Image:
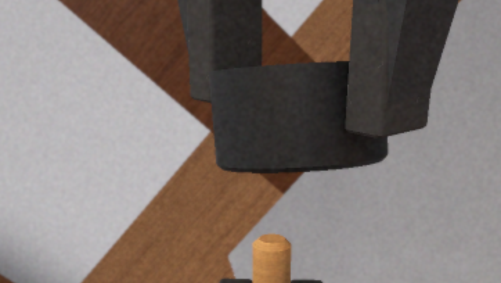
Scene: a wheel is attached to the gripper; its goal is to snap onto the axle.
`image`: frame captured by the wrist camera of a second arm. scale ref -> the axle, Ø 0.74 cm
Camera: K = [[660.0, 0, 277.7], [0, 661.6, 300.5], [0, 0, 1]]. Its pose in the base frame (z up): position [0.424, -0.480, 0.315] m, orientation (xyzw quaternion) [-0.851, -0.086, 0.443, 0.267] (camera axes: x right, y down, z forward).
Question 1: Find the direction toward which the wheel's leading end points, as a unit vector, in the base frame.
[-0.29, -0.67, -0.68]
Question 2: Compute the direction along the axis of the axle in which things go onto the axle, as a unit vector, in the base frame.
[-0.44, -0.60, -0.67]
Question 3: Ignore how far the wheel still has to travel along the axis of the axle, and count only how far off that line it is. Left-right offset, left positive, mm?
-5 mm
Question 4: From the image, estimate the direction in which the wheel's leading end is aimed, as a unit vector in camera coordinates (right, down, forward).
[0.06, 0.95, 0.30]
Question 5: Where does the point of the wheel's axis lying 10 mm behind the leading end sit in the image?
(299, 103)
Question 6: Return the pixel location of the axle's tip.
(272, 238)
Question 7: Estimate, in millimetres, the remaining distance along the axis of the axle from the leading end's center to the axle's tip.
15 mm
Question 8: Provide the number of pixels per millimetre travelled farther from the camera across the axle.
1.9
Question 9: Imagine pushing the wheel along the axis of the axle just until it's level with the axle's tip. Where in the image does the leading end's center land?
(298, 241)
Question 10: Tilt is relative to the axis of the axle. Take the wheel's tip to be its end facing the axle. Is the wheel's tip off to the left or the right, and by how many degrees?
The right, 4°
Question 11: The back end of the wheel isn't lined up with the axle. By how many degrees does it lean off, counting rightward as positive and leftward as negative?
-4°
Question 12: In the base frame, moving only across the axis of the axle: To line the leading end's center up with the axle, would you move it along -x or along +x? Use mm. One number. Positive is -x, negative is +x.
+4
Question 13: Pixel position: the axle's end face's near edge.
(271, 243)
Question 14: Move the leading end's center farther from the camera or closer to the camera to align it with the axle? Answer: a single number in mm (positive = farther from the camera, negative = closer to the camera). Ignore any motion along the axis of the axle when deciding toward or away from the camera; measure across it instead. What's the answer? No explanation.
+1
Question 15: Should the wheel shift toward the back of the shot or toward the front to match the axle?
Toward the back
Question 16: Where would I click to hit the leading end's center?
(301, 163)
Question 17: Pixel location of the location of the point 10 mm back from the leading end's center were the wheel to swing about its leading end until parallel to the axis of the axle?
(303, 104)
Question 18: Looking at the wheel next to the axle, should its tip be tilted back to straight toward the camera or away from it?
Its tip should be tilted back away from the camera.
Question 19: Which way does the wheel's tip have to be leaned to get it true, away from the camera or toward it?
Away
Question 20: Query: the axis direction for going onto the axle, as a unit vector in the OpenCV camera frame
[-0.02, 0.90, 0.44]
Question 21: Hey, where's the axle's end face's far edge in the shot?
(272, 233)
